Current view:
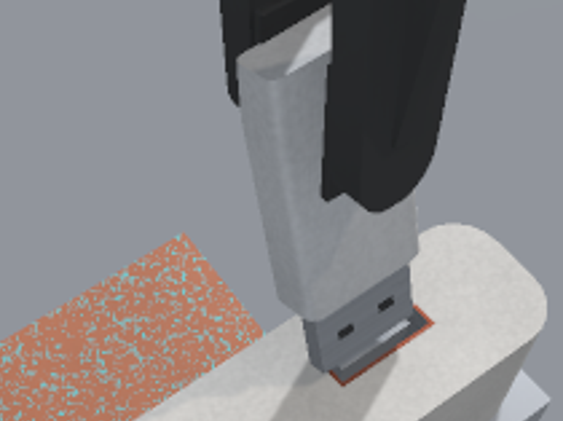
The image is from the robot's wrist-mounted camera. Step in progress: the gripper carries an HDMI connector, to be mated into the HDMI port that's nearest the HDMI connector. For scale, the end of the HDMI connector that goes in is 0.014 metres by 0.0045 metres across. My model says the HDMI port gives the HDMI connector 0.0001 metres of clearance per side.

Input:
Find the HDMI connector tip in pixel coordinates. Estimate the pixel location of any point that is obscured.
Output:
(357, 336)

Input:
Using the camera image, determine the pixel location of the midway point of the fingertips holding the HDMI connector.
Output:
(327, 152)

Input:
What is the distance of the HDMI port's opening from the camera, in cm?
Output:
14.4 cm

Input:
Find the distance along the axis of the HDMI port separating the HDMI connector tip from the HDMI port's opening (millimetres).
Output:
1

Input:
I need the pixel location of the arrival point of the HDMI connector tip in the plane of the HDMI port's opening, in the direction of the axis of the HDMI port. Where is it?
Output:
(356, 341)

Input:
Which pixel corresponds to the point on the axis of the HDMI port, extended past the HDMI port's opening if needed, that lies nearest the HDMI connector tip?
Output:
(375, 333)

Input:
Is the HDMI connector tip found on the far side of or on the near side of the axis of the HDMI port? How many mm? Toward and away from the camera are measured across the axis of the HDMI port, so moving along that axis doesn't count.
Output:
1 mm to the near side

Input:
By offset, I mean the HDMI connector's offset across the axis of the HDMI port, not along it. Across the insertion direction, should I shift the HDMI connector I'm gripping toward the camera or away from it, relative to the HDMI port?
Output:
I should shift it away from the camera.

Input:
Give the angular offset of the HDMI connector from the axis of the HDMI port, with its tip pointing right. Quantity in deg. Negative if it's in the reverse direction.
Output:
17.8

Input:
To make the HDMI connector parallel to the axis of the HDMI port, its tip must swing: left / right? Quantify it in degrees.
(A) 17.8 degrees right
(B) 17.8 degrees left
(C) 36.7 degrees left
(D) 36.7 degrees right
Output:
B

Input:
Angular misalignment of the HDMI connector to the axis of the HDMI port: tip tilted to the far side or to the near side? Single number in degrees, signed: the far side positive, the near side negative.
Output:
-9.8

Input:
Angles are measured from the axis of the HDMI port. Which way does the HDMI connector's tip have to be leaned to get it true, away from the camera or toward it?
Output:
Away

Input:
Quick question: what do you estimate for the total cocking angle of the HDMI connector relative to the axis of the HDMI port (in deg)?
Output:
20.2
